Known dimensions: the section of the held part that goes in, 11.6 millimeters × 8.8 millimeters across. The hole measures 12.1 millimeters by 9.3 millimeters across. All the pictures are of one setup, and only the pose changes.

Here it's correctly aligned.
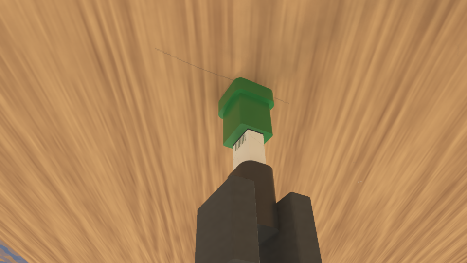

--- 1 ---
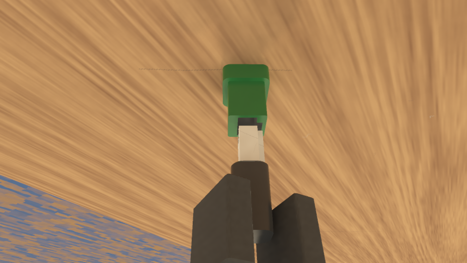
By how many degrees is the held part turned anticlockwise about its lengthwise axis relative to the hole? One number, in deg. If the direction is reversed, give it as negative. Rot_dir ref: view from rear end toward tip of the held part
0
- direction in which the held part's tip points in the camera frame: [-0.02, -0.85, 0.53]

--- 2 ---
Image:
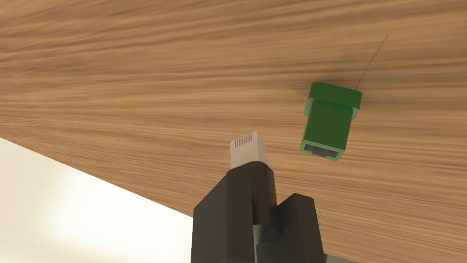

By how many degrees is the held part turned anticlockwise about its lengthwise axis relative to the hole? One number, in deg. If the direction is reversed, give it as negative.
33
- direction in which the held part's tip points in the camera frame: [-0.01, -0.76, 0.65]

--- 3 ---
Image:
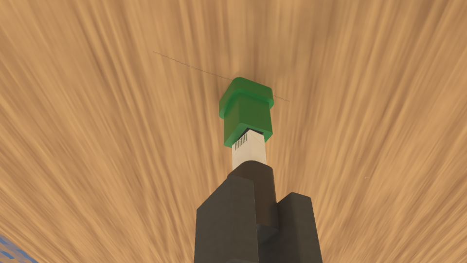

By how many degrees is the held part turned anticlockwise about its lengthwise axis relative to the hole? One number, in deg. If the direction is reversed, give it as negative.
-8
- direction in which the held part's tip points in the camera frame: [-0.01, -0.76, 0.65]

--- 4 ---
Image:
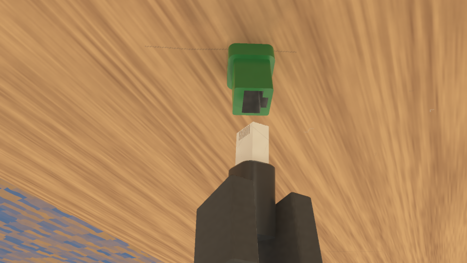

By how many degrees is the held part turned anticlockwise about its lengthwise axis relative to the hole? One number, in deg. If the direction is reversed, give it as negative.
-26
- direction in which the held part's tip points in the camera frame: [0.05, -0.91, 0.42]

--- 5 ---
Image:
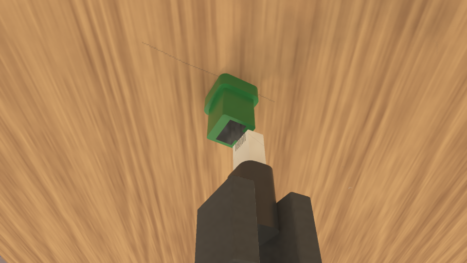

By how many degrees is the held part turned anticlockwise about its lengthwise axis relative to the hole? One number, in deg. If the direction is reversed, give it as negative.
0
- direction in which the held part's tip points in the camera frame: [-0.01, -0.76, 0.65]

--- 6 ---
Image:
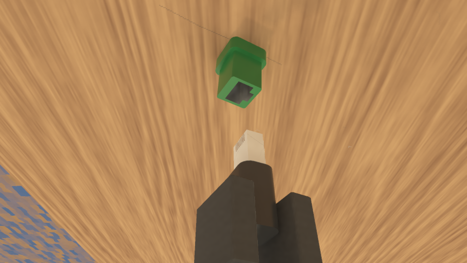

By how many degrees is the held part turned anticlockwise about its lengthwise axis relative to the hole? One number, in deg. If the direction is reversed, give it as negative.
4
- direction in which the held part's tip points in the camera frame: [-0.01, -0.76, 0.65]

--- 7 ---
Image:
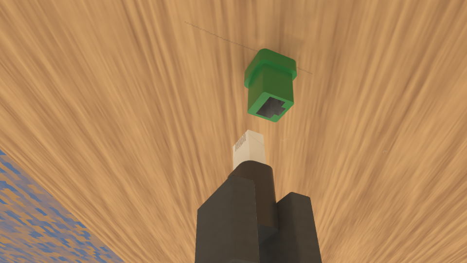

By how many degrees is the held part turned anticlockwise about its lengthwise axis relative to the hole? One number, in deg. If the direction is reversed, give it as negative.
-4
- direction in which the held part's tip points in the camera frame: [-0.01, -0.76, 0.65]
